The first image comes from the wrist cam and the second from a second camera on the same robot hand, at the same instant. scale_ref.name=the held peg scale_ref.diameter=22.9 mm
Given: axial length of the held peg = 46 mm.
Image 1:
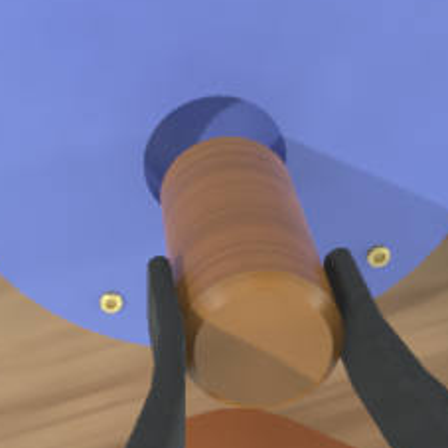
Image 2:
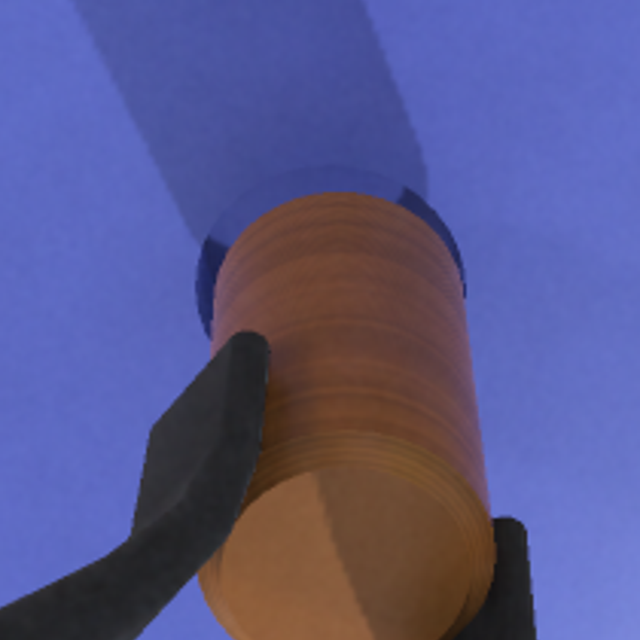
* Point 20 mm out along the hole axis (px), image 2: [325, 388]
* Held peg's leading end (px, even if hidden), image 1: [225, 190]
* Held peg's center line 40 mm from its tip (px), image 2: [344, 531]
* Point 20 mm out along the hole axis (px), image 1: [233, 217]

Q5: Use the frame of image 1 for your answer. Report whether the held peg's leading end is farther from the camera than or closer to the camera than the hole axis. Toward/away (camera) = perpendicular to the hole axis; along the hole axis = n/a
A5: Farther

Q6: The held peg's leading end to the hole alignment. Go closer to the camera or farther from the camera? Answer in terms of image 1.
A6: Closer

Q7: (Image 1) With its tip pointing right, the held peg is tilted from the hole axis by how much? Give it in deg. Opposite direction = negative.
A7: +2

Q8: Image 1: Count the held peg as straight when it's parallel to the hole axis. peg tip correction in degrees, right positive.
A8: -2
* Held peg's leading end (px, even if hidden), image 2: [338, 295]
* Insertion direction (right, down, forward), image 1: [-0.04, -0.39, 0.92]
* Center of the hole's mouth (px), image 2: [330, 291]
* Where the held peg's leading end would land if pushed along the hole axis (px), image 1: [219, 174]
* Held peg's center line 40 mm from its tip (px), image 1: [257, 324]

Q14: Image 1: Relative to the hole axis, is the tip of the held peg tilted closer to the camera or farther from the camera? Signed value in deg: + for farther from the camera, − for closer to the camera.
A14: +1
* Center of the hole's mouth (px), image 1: [214, 161]
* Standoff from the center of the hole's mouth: 6 mm
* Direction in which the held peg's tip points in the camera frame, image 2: [-0.03, -0.52, 0.86]
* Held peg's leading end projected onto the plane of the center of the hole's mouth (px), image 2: [340, 267]
